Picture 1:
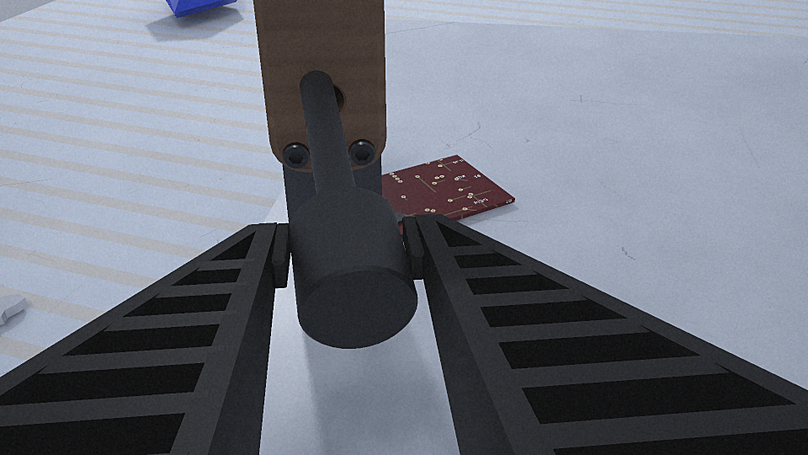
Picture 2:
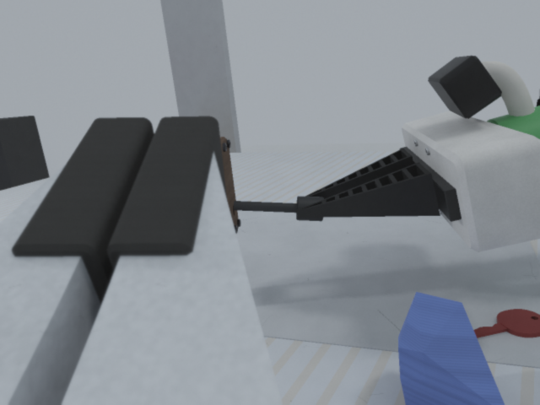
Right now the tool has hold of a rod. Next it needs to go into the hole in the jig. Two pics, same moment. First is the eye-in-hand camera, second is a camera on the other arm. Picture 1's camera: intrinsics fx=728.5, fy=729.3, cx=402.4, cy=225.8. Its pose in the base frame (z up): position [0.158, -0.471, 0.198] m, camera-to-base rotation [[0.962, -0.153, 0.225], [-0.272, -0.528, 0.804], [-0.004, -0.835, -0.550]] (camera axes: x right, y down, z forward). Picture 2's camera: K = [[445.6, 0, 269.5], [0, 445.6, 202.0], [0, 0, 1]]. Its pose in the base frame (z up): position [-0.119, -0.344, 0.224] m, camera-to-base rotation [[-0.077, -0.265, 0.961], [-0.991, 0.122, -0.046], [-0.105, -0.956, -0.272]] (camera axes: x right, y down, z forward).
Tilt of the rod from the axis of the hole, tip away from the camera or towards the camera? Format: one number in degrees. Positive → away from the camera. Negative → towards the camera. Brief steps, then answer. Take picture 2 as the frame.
If it were straight, the rod would be seen about 78° from end-on
It's seen about 85° from end-on
Its rear end leans 85 - 78 = 7° away from the camera, so its tip points towards the camera
Final answer: -7

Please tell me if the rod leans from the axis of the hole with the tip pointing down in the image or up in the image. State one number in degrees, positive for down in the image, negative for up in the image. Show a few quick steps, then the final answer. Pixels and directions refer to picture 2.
Tip at (234, 205)
30 mm back along its center line: (277, 207)
If it were straight, that would be at (276, 202)
The difference has a component of 4.9 px down in the image
At about 1.45 px/mm, that's 4.9 / 1.45 = 3.4 mm
Its rear end leans asin(3.4 / 30) = 7° that way, so its tip points up in the image
Final answer: -7

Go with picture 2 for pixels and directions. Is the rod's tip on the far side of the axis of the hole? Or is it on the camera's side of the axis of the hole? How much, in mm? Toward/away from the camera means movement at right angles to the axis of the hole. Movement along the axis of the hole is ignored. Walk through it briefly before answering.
Picture 2: tip at (234, 205), hole at (234, 210)
Picture 1: tip at (316, 85), hole at (325, 101)
Let g be the gap along the axis, d the offset away from picture 2's camera, and s the offset downward in picture 2
s ≈ -3.4 mm
In picture 2 it looks 0.1 mm out along the axis: 0.98 g + 0.21 d = 0.1
In picture 1 it looks -1.9 mm across the axis (right is positive): 0.97 d - 0.24 s = -1.9
Solving: g = 0.7 mm, d = -2.8 mm
Final answer: 2.8 mm to the camera's side

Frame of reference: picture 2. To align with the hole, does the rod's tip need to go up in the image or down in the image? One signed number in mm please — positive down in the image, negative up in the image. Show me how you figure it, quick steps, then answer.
Tip at (234, 205), hole at (234, 210)
Gap along the axis ≈ 0.7 mm
Pushed straight in, it lands at (233, 205)
Its miss has a component of 4.8 px up in the image
Scale that way ≈ 1.44 px/mm
Offset = 4.8 / 1.44 = 3.3 mm
Final answer: 3.3
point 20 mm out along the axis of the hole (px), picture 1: (326, 146)
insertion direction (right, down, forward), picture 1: [-0.09, -0.55, 0.83]
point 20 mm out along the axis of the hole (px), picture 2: (262, 208)
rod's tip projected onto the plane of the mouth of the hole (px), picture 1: (316, 83)

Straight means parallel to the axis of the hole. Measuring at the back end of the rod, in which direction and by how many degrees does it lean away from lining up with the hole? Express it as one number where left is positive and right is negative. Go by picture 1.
-6°

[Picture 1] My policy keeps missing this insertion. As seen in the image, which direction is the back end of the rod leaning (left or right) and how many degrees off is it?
Right, 6 degrees

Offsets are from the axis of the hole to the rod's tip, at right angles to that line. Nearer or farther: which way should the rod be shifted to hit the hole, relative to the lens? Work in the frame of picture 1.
Farther

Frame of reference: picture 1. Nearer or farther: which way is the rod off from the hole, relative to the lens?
Nearer
